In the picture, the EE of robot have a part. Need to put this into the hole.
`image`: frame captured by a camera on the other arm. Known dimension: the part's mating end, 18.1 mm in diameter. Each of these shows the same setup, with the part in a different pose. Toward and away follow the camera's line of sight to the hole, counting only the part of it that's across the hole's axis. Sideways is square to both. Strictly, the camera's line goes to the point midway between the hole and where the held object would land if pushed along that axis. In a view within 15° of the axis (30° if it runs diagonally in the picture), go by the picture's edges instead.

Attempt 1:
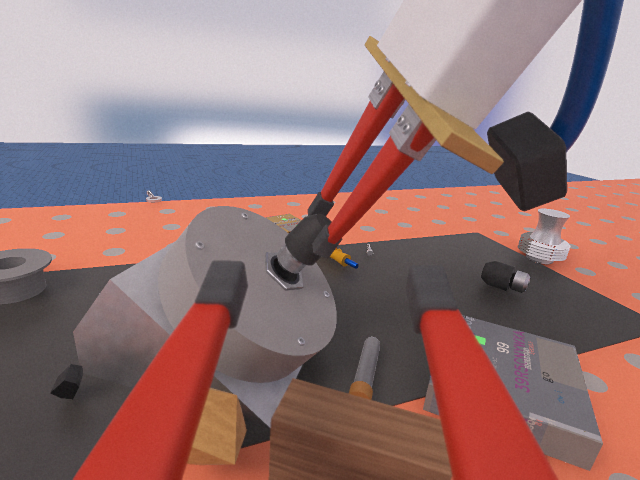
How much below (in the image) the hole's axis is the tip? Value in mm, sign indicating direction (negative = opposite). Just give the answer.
-2

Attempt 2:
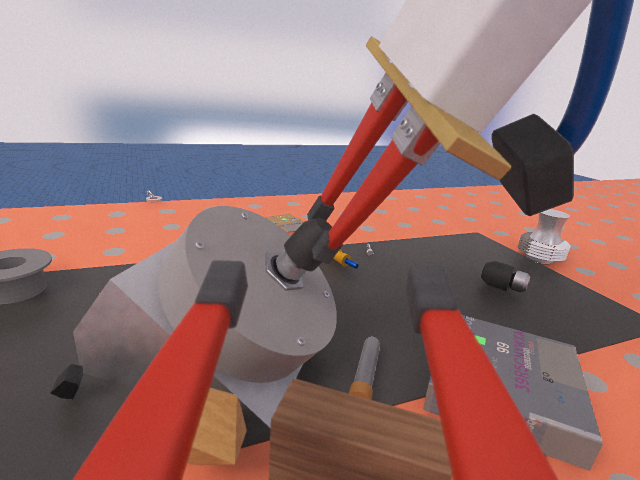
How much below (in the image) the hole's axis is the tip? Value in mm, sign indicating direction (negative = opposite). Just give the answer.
1
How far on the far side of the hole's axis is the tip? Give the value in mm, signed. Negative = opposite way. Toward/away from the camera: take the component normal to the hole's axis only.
-6

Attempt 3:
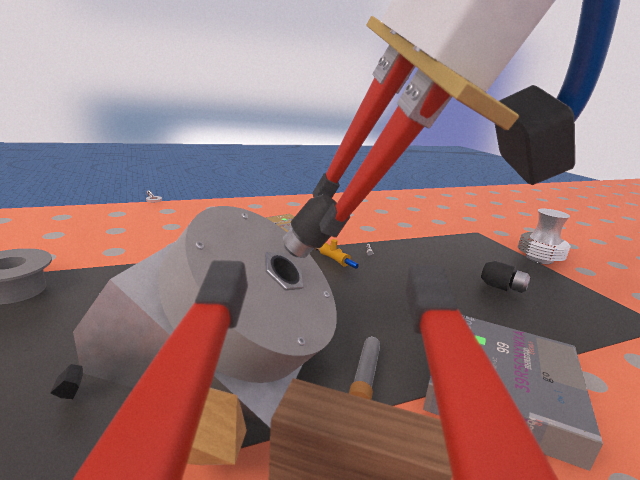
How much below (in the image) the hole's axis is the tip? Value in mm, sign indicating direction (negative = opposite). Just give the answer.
-5
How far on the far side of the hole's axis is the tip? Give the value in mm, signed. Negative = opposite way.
0

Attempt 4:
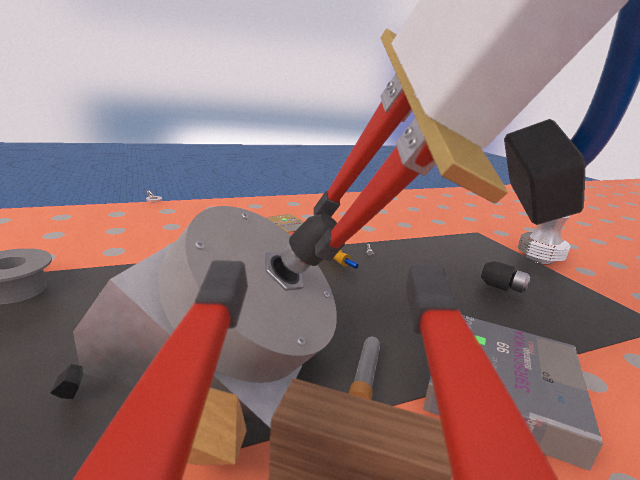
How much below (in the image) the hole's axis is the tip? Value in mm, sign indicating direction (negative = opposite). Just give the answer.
0
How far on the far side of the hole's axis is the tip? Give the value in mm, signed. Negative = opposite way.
0

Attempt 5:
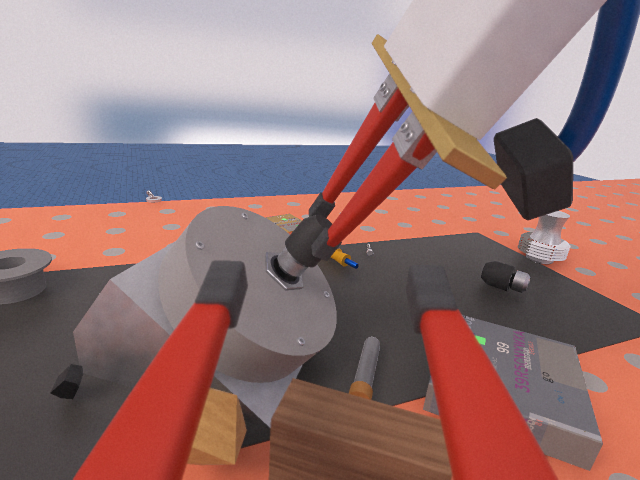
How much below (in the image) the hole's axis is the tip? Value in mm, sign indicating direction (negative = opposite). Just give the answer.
0
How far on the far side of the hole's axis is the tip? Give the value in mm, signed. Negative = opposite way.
-2

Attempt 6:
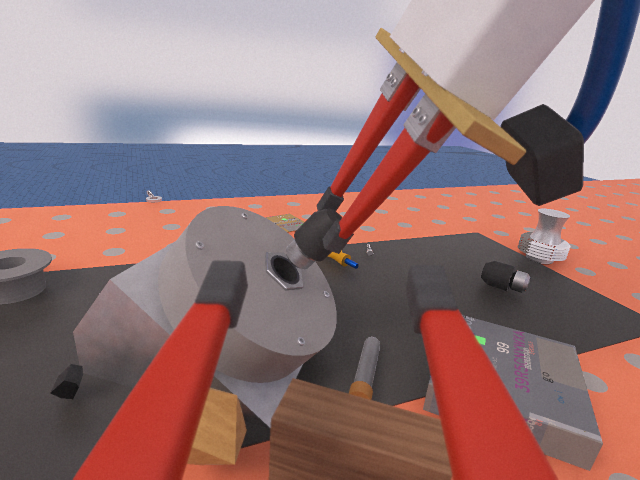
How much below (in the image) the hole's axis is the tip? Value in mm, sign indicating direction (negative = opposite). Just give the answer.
0
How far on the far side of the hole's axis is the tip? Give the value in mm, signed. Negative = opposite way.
0
